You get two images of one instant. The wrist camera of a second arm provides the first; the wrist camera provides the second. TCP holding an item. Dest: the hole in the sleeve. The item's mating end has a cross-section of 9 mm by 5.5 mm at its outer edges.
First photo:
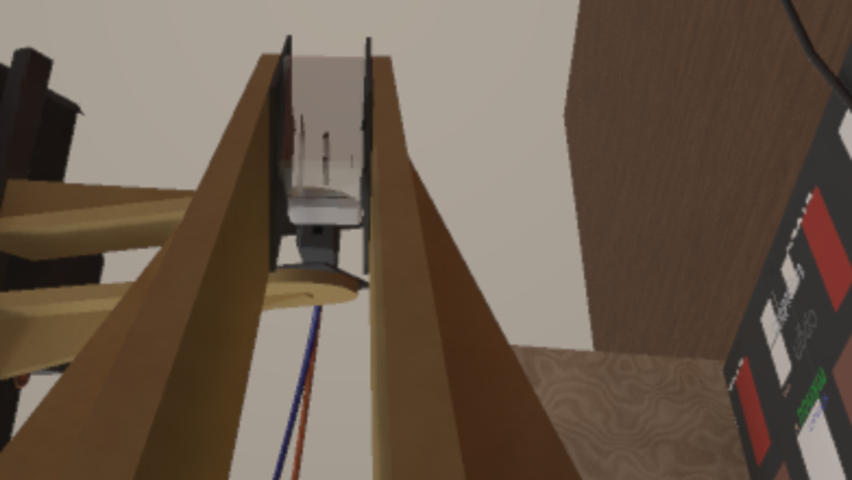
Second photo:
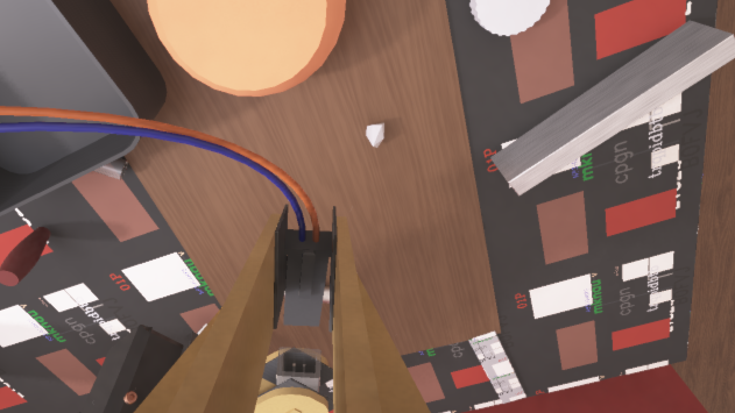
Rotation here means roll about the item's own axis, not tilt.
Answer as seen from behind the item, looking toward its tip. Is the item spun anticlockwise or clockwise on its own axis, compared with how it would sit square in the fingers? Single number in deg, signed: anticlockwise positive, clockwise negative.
3
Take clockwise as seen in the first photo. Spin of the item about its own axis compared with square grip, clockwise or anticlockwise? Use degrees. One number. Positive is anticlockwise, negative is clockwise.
-3
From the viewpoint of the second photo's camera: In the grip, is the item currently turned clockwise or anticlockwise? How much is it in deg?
Anticlockwise, 3°
